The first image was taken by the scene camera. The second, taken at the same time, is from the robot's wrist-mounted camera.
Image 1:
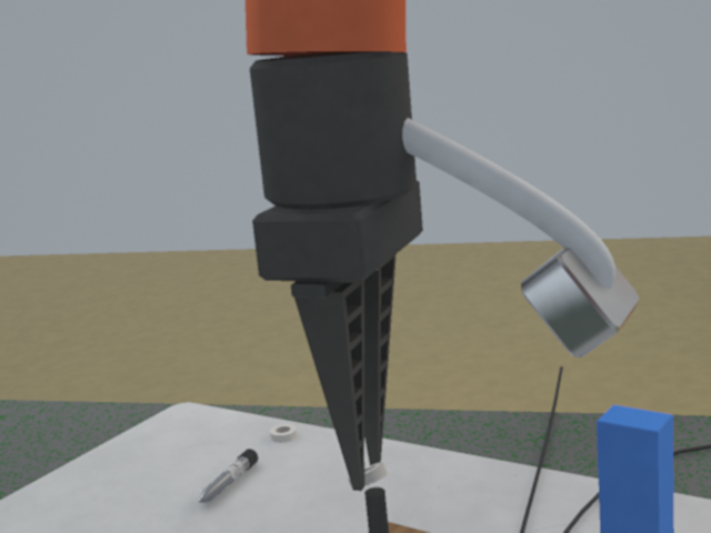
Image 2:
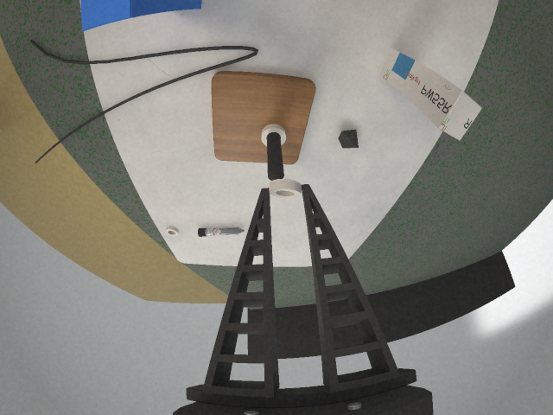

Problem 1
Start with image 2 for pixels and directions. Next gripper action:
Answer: Swing the held ring's rear end 9 degrees to the right and 25 degrees nearer to the camera, pivoting on its leading end. Move the held ring 6 mm to the left. Then slide it straight on.
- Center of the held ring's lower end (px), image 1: (370, 481)
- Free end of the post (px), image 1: (374, 492)
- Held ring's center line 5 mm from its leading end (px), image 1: (366, 472)
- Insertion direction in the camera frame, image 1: [0.09, 0.96, 0.25]
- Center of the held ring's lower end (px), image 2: (285, 184)
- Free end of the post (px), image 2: (275, 175)
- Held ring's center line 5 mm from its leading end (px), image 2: (285, 192)
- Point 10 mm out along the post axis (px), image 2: (276, 186)
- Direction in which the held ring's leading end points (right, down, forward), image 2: [0.09, -0.97, 0.22]
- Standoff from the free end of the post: 9 mm
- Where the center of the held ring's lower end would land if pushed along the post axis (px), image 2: (284, 174)
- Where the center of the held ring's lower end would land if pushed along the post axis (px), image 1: (371, 497)
